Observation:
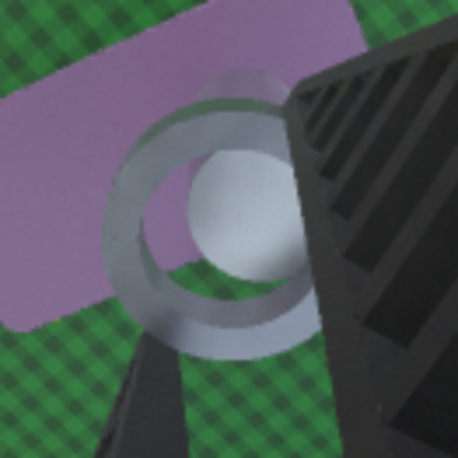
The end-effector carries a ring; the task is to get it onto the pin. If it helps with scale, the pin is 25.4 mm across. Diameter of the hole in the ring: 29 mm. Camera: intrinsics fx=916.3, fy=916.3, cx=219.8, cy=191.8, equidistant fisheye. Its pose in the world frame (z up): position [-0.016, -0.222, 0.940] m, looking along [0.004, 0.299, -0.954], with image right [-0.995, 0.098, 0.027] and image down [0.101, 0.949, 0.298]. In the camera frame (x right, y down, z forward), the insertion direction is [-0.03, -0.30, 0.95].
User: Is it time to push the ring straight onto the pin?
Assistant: No. Shift the ring 5.6 mm right. Then slide it straight on.
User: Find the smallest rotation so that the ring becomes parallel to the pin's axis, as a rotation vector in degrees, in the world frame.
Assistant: [0, 0, 0]
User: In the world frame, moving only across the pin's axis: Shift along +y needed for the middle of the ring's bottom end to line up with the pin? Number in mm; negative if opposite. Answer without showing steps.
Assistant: -0.6
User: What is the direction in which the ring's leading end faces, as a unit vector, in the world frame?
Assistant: [0.00, 0.00, -1.00]
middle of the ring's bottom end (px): (231,219)
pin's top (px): (265,209)
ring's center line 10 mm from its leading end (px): (234,240)
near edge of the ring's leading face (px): (210,98)
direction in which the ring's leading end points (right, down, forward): [-0.03, -0.30, 0.95]
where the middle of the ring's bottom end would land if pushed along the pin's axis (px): (231,217)
